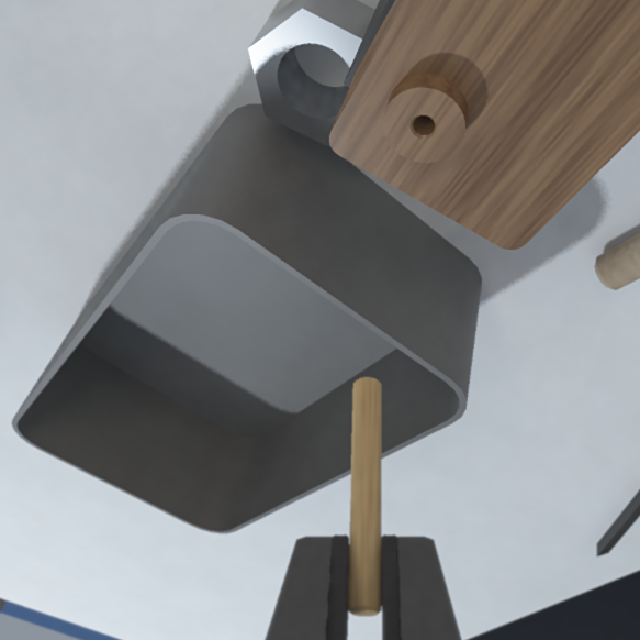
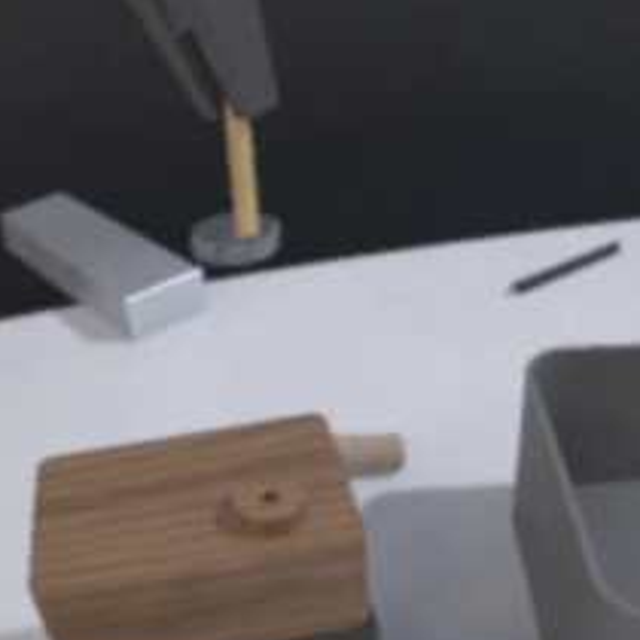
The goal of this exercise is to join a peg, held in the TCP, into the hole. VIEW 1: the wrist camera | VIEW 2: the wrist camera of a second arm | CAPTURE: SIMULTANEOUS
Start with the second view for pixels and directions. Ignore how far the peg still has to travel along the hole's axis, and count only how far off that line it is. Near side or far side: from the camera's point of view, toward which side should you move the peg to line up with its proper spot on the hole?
Near side
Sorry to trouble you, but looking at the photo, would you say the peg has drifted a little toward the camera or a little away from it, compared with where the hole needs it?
away
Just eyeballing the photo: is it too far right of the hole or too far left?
It's too far right.
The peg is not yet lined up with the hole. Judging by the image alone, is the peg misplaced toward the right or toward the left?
Toward the right
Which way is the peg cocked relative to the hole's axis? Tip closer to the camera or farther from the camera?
closer
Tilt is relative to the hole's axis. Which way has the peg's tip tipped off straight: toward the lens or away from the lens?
Toward the lens, by 13°.
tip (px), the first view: (367, 383)
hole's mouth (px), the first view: (423, 126)
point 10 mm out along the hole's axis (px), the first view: (416, 154)
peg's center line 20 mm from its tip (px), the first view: (365, 515)
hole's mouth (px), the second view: (269, 495)
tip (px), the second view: (248, 235)
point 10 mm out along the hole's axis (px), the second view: (265, 462)
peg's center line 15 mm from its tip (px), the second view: (241, 160)
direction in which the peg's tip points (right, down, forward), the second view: [0.07, 0.91, 0.40]
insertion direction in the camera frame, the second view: [0.06, 0.80, 0.59]
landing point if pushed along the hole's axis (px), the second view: (276, 487)
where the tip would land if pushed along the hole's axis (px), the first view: (427, 140)
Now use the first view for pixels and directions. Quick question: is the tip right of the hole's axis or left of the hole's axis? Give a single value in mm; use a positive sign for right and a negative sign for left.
+1
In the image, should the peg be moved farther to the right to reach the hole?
No
